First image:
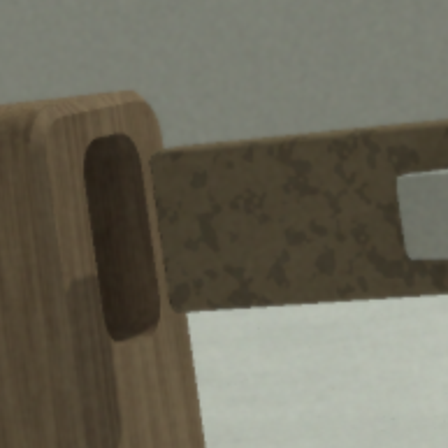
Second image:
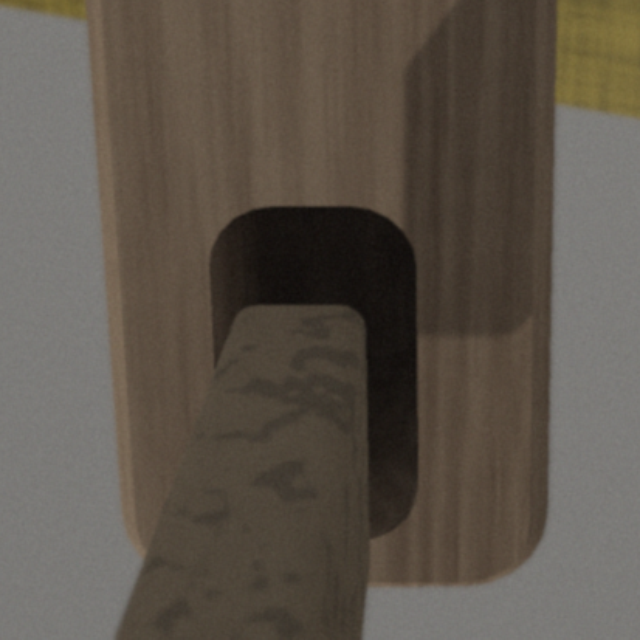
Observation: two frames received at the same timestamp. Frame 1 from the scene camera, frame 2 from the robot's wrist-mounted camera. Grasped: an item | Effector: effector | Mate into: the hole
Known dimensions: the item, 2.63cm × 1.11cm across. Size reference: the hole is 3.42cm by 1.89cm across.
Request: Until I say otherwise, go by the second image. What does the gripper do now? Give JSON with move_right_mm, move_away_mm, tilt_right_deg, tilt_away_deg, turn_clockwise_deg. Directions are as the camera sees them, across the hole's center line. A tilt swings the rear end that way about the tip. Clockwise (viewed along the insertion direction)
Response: {"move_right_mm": -0.2, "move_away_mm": -0.8, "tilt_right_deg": 0, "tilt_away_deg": 0, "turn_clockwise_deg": 0}
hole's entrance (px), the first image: (122, 238)
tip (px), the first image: (175, 229)
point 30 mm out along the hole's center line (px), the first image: (284, 225)
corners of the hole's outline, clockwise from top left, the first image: (78, 141), (136, 129), (164, 333), (108, 351)
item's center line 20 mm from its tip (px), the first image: (284, 220)
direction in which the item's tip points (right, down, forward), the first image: [-0.82, 0.13, 0.56]
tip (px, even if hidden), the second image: (303, 445)
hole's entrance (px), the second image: (316, 379)
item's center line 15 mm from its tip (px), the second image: (280, 555)
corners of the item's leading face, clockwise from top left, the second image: (237, 307), (360, 307), (365, 575), (249, 576)
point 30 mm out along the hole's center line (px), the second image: (269, 589)
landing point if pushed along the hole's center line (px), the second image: (316, 387)
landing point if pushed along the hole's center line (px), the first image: (121, 233)
